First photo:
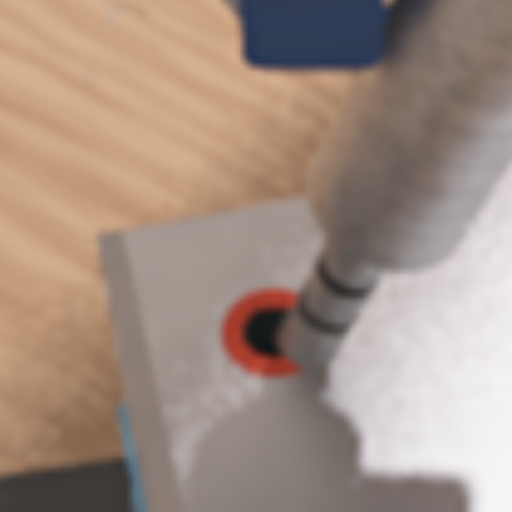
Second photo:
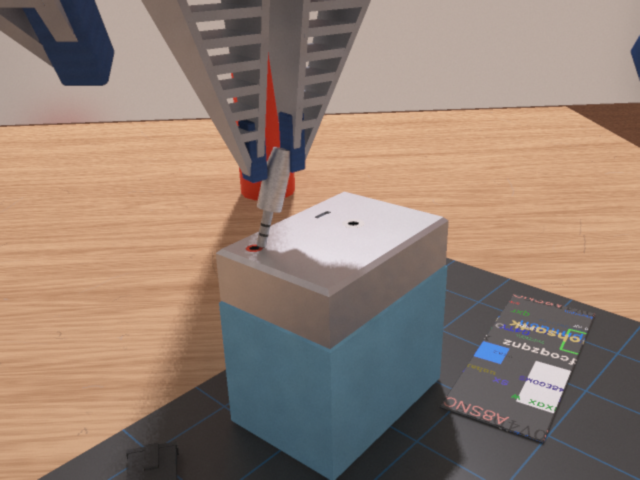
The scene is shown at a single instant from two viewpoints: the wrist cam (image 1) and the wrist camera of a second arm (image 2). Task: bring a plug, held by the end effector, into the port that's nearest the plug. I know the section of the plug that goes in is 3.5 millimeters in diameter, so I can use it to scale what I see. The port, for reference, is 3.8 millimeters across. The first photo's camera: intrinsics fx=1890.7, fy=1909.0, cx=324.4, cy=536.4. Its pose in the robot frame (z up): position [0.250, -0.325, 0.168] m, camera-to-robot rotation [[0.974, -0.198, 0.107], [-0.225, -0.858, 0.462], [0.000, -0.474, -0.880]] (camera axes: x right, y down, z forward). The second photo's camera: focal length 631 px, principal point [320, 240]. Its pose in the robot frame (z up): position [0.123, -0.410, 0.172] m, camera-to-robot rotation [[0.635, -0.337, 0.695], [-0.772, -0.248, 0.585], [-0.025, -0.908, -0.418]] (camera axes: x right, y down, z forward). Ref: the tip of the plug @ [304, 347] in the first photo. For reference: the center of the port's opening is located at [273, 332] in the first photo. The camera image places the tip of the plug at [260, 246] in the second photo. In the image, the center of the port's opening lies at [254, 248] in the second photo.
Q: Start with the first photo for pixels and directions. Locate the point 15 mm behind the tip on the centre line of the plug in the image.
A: [393, 190]

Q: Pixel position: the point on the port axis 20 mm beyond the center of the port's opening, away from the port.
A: [263, 96]

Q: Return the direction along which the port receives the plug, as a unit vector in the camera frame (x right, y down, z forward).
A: [0.00, 0.47, 0.88]

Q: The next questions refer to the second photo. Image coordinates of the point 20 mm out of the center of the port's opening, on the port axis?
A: [250, 194]

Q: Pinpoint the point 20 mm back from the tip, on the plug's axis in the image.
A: [272, 191]

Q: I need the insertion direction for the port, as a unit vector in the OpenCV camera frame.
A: [0.02, 0.91, 0.42]

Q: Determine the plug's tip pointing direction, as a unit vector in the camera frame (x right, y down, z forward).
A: [-0.22, 0.95, 0.24]

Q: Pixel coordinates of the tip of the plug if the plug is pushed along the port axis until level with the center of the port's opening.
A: [260, 248]

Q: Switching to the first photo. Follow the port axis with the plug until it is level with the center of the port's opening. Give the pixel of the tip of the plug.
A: [304, 353]

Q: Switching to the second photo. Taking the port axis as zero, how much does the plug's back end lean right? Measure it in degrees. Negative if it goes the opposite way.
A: 16

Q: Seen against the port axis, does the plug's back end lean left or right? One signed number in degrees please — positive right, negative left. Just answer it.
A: 16

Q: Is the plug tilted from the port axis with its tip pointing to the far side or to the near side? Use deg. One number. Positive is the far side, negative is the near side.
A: -9

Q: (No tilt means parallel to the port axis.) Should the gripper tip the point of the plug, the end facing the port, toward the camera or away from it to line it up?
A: Away from it

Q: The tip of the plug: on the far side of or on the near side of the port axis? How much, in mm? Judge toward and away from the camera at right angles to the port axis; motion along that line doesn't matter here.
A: 0.3 mm to the near side

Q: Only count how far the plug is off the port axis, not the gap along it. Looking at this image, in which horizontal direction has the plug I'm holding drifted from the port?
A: To the right.

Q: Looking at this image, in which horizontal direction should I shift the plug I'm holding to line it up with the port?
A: To the left.
